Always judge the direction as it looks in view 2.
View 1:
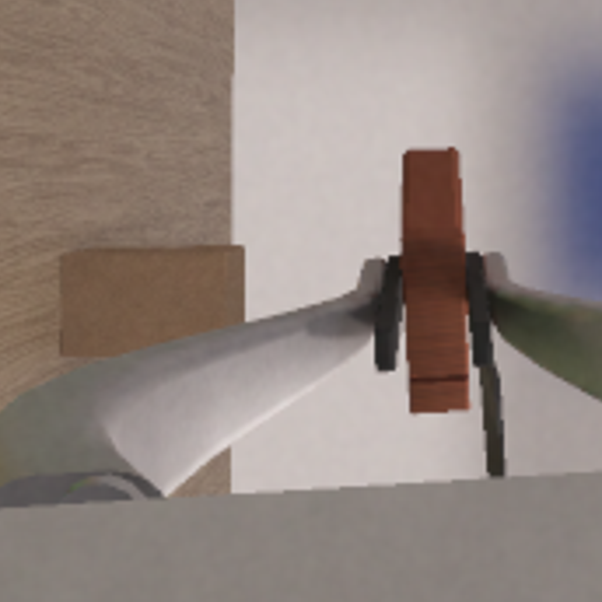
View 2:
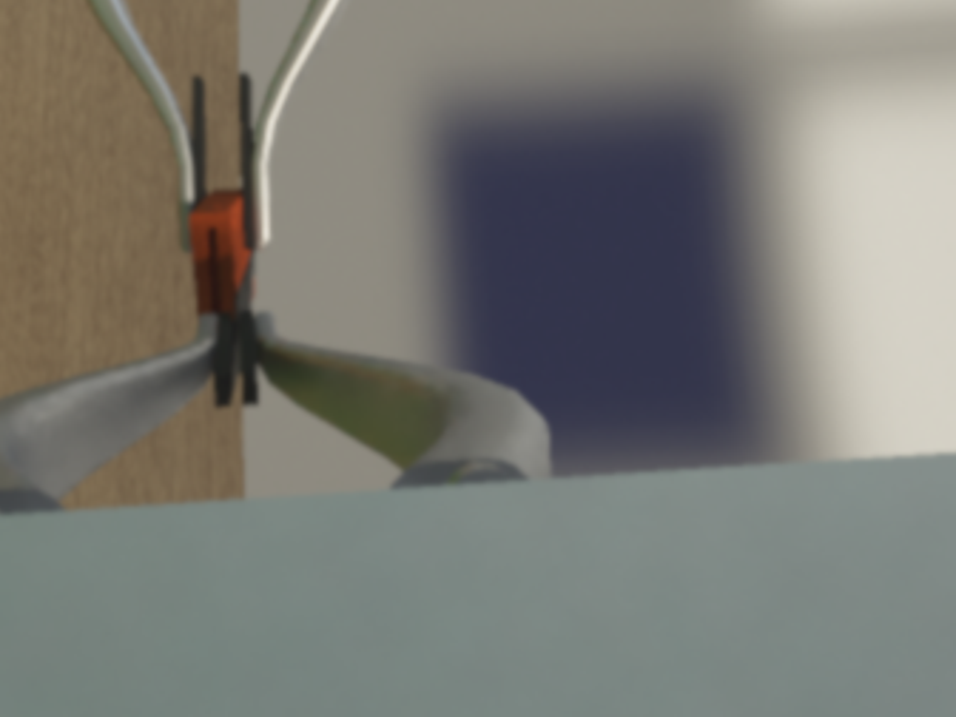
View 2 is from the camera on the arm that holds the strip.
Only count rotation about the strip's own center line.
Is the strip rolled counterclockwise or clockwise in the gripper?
clockwise
